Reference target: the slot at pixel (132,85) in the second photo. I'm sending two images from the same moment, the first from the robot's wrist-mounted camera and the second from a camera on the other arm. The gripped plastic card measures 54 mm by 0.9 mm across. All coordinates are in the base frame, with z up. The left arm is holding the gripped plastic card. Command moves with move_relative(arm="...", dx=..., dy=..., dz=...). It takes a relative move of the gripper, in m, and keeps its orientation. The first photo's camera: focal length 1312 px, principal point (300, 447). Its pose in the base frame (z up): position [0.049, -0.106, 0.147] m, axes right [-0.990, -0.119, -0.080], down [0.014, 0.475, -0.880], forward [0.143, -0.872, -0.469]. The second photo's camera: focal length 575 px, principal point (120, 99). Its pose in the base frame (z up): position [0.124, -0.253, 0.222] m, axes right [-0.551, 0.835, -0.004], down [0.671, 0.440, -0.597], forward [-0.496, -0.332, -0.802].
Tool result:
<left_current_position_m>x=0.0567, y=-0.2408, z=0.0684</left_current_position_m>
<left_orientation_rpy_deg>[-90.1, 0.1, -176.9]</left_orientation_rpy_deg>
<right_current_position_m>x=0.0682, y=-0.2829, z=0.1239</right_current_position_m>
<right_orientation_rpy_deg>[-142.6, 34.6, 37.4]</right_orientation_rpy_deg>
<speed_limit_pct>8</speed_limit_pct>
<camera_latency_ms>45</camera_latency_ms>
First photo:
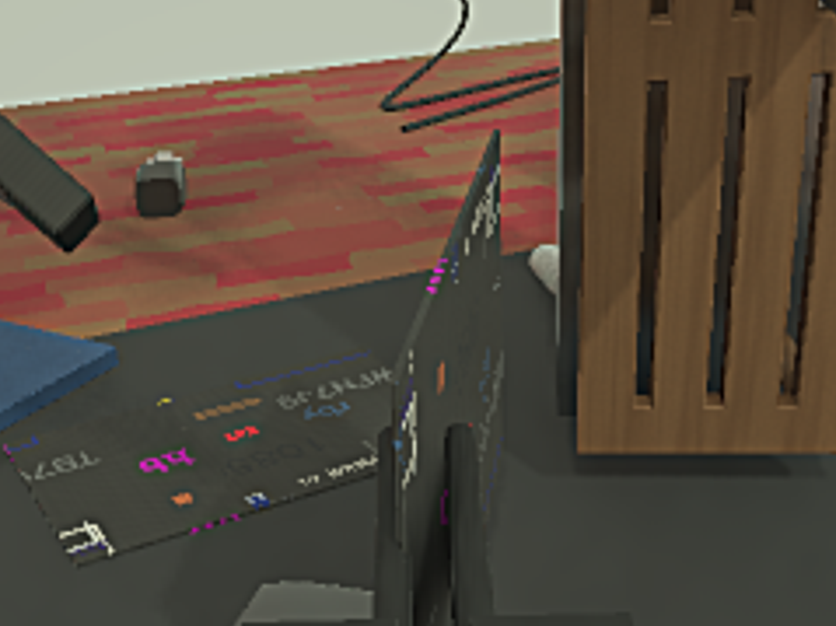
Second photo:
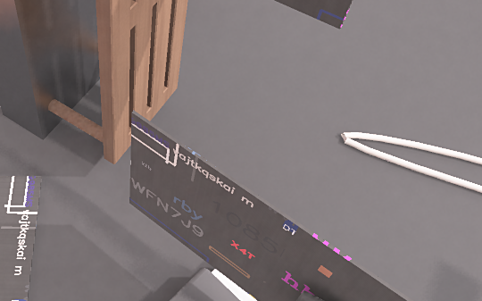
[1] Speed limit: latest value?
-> 8%
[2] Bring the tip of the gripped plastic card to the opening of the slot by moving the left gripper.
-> move_relative(arm="left", dx=-0.0247, dy=-0.0153, dz=0.0009)
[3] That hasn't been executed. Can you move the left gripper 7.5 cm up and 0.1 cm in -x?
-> move_relative(arm="left", dx=-0.0010, dy=0.0000, dz=0.0750)
